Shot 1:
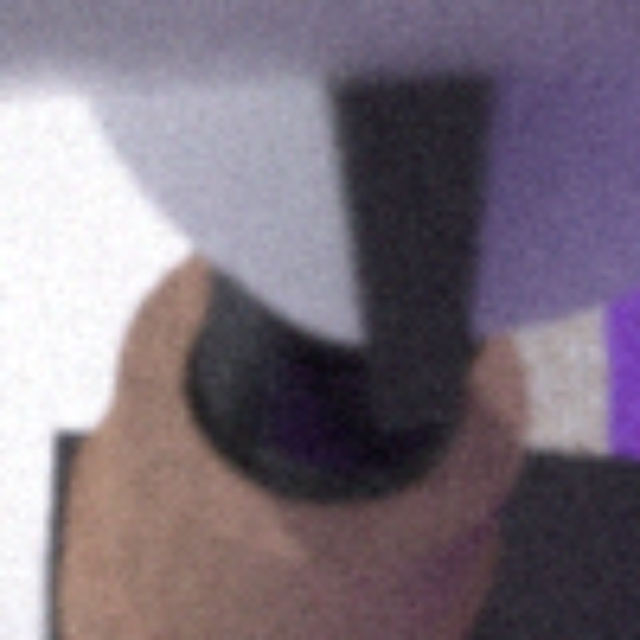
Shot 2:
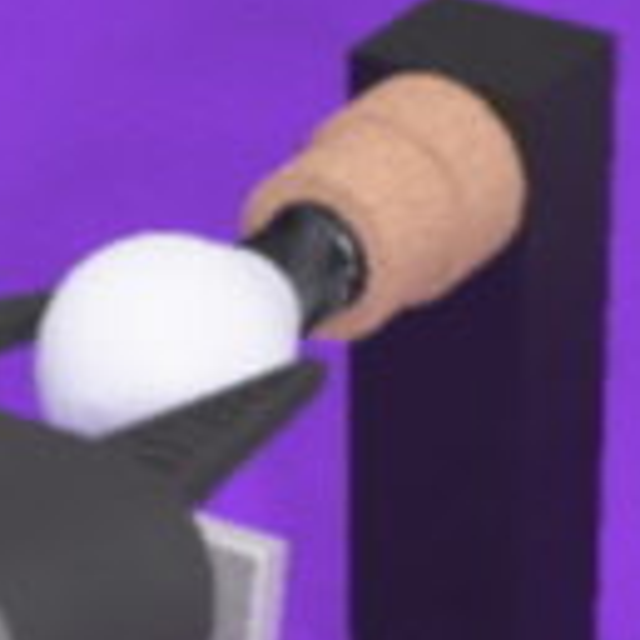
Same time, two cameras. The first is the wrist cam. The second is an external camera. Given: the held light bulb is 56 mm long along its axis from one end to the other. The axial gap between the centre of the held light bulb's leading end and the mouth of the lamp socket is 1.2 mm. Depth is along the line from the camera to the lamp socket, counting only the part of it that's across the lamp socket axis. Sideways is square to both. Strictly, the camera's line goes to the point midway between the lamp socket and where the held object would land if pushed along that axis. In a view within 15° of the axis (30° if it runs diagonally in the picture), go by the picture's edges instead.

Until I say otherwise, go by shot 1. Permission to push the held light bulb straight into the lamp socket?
Yes. It's lined up and straight, so guide it straight in.
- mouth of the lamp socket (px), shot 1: (325, 386)
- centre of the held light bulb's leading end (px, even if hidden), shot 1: (329, 373)
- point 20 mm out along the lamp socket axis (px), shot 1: (381, 210)
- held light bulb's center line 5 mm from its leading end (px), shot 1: (341, 332)
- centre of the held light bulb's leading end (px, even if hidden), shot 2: (313, 260)
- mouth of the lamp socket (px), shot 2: (316, 256)
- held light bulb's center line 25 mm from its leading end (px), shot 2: (218, 327)
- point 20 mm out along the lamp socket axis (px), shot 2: (240, 311)
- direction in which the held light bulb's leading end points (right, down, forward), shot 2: [0.54, -0.43, 0.72]
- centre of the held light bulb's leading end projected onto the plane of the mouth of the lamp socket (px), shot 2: (318, 257)
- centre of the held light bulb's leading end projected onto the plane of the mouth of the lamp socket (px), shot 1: (326, 383)

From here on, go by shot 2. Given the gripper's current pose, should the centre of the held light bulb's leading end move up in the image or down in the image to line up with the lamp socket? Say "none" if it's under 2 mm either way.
none
